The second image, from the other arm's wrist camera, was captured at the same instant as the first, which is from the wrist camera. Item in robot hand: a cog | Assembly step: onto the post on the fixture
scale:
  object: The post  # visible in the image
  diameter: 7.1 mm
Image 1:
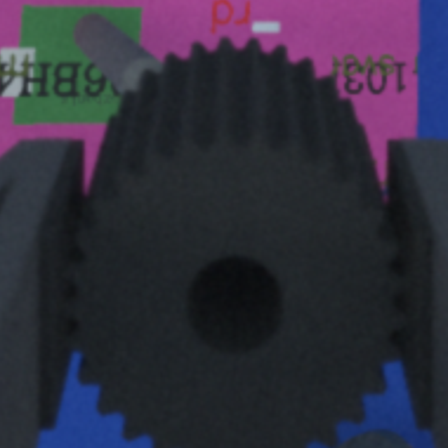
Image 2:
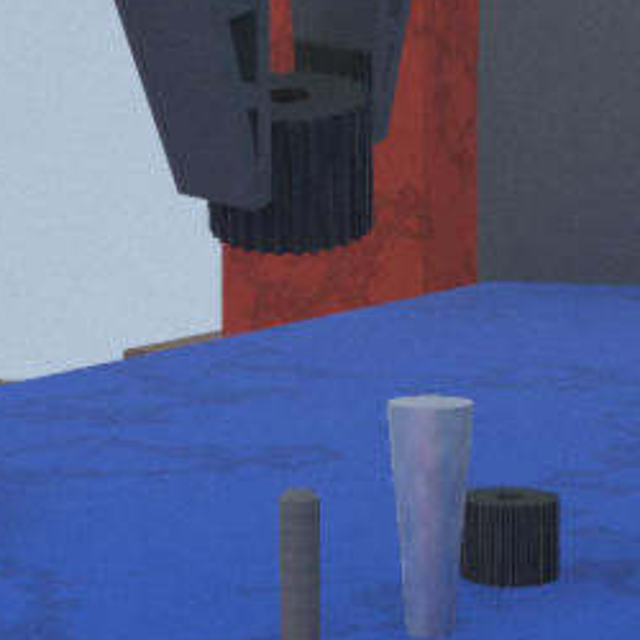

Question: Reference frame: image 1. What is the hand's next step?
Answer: Tilt the cog's rear end 17 degrees right and 10 degrees toward the top of the picture, pivoting on its leading end. Move the cog 1 mm right. Then slide it straight on.
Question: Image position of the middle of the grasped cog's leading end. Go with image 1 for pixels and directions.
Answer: (234, 173)
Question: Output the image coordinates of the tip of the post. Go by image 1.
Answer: (149, 85)
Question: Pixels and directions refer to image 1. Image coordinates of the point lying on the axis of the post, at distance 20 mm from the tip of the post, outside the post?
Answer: (183, 116)
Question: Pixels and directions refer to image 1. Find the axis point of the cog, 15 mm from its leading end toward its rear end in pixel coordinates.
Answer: (234, 253)
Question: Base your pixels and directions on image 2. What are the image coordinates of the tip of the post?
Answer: (299, 489)
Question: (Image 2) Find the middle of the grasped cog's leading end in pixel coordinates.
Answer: (291, 223)
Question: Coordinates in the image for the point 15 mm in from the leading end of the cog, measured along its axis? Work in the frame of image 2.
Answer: (288, 139)
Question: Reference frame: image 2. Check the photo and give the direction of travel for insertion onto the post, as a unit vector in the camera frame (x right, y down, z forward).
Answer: [0.01, 0.99, 0.12]
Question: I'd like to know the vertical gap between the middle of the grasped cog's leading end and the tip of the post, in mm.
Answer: 46
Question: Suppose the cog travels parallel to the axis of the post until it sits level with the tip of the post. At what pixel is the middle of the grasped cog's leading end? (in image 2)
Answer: (294, 490)
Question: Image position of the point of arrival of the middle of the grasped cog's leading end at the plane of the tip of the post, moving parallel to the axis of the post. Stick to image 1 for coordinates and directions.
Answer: (141, 84)
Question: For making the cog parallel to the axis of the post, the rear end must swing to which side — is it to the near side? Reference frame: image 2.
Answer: no
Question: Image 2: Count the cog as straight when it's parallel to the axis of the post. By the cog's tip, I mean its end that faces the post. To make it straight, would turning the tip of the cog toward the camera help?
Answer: Yes
